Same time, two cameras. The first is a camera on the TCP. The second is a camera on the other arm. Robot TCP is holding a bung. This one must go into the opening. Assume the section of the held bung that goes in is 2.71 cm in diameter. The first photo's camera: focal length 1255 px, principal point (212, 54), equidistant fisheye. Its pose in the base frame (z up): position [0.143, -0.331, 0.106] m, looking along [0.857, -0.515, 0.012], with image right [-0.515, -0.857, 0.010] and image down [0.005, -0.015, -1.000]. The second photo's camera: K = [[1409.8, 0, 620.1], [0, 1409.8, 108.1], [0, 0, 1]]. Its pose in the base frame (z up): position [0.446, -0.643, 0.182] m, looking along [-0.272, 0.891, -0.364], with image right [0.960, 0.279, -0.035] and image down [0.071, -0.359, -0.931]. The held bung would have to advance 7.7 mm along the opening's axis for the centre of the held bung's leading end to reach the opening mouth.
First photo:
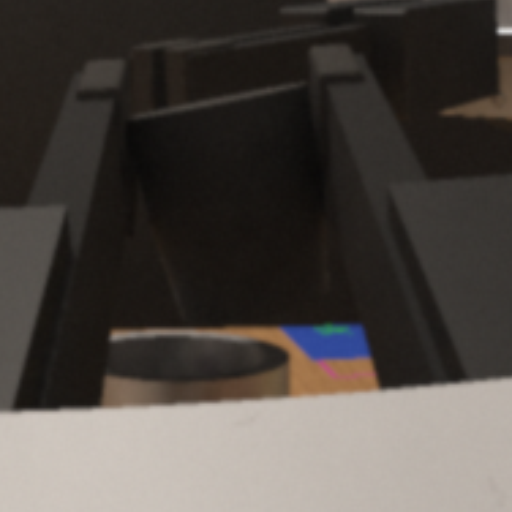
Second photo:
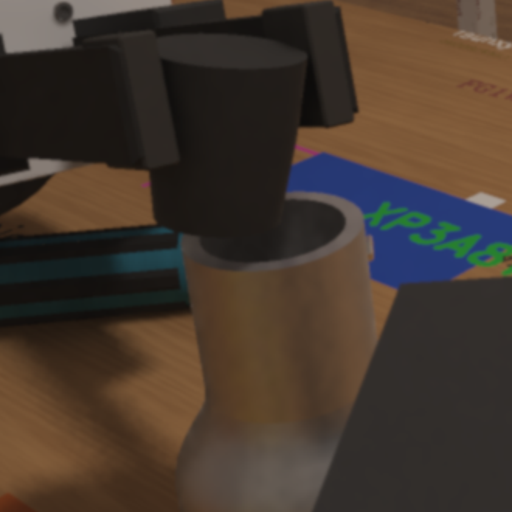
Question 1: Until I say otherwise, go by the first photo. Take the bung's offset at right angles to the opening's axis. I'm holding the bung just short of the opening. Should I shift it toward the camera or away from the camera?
I should shift it toward the camera.
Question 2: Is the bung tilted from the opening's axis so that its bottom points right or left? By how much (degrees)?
Right, 12 degrees
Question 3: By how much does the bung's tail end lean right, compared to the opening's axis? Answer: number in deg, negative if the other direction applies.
-12
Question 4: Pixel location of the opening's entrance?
(176, 354)
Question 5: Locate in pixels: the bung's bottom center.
(255, 303)
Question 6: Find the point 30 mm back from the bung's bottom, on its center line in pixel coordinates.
(217, 113)
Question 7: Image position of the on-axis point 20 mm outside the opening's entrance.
(177, 226)
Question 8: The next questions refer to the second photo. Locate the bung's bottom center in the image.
(217, 217)
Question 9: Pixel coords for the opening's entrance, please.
(273, 229)
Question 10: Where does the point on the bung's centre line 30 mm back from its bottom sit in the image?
(226, 60)
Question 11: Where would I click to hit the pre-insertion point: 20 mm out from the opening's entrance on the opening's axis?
(260, 134)
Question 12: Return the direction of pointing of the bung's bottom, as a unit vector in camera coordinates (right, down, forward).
[-0.12, 0.97, 0.23]
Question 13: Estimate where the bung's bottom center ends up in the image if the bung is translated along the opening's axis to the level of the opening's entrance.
(223, 254)
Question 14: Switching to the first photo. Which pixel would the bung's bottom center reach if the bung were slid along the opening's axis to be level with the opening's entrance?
(254, 351)
